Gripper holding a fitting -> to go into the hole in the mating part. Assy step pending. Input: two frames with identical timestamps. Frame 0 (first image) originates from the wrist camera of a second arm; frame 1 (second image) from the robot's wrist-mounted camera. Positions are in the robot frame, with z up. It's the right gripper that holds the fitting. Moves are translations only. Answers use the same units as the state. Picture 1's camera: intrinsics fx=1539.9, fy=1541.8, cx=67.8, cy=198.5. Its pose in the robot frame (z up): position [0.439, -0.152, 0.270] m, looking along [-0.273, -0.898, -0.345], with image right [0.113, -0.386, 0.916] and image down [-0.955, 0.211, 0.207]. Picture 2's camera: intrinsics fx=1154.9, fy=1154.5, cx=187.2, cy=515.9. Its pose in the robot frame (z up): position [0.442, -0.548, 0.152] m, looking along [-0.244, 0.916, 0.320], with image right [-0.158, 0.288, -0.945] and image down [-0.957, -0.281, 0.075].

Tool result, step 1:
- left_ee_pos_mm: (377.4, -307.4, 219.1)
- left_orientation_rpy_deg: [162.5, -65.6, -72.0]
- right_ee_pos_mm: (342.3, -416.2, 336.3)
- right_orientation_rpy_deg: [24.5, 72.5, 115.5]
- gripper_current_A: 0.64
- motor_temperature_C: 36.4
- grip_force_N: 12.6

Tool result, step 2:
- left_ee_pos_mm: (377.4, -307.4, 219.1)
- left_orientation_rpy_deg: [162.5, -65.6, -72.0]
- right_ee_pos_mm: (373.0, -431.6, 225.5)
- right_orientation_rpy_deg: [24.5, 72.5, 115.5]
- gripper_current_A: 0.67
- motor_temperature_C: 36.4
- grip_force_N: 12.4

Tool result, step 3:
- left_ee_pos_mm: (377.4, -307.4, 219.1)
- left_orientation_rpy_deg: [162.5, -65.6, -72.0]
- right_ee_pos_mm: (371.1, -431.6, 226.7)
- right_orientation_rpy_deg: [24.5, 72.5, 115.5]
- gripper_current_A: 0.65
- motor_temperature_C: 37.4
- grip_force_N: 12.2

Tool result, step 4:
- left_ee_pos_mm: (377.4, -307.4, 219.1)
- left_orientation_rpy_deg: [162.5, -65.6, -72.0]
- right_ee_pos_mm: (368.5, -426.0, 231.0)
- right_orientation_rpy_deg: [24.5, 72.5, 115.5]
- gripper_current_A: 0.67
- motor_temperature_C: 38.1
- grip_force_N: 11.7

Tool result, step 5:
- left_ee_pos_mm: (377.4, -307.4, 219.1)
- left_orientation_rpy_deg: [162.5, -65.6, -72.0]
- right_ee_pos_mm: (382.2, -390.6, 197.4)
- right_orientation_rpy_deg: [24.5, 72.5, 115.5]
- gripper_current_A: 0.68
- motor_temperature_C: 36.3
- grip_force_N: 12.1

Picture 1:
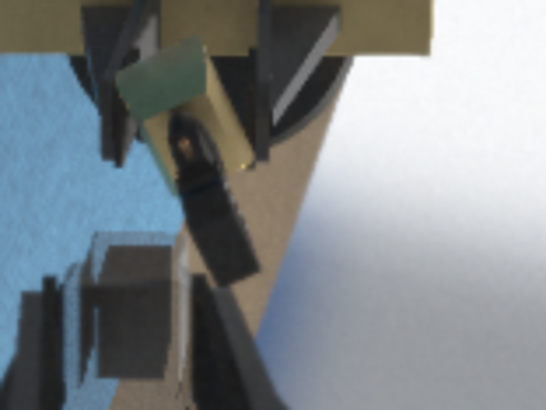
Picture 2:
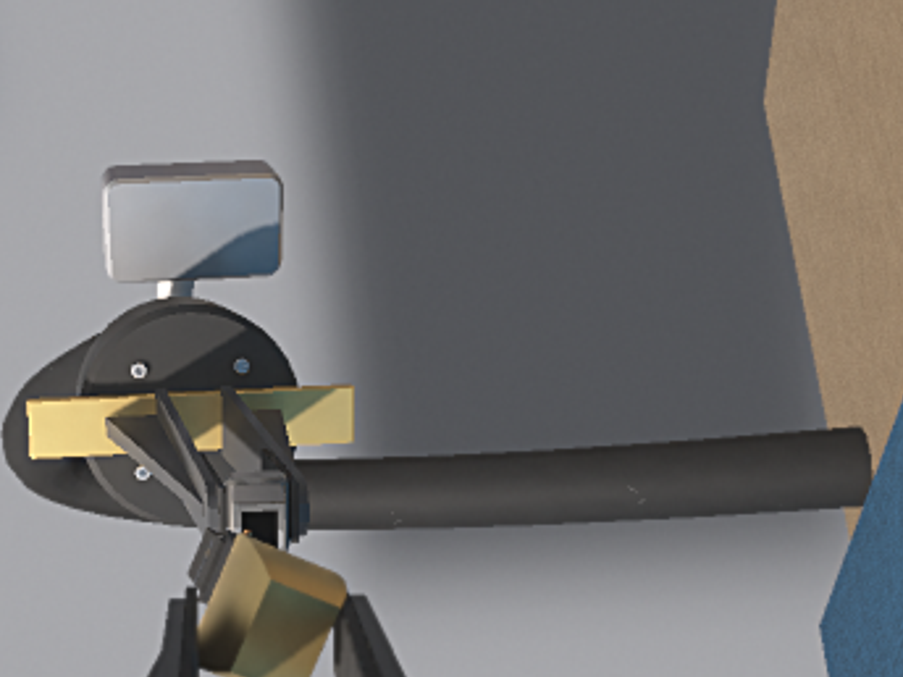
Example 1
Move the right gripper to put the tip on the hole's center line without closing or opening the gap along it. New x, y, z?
(380.4, -387.9, 187.8)
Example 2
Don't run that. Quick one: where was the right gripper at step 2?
(373.0, -431.6, 225.5)
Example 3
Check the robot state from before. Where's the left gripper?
(377.4, -307.4, 219.1)
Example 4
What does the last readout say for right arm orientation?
[24.5, 72.5, 115.5]
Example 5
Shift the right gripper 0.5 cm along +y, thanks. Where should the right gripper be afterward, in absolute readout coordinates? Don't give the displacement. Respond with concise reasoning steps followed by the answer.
Now at (382.2, -390.6, 197.4)
Move by (0.0, 5.0, 0.0)
x: 382.2 + 0.0 = 382.2
y: -390.6 + 5.0 = -385.6
z: 197.4 + 0.0 = 197.4
Final answer: (382.2, -385.6, 197.4)
